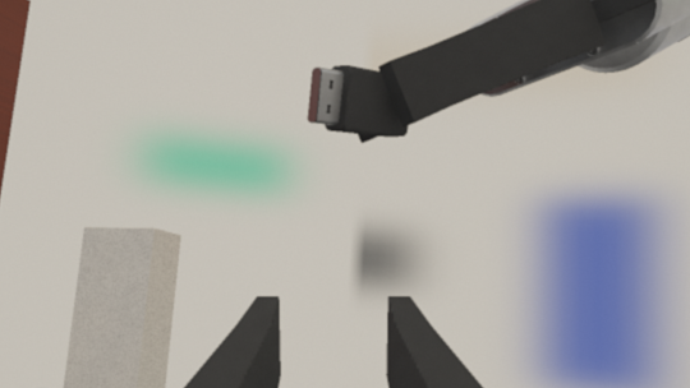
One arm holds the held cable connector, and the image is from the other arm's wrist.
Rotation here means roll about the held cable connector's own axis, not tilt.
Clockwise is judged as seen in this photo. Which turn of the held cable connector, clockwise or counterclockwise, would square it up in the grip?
Counterclockwise

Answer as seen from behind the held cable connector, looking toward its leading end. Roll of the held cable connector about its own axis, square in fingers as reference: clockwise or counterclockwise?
Counterclockwise

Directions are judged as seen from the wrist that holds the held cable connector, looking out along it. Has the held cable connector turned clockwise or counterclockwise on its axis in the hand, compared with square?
Counterclockwise

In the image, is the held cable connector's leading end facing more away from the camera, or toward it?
Toward
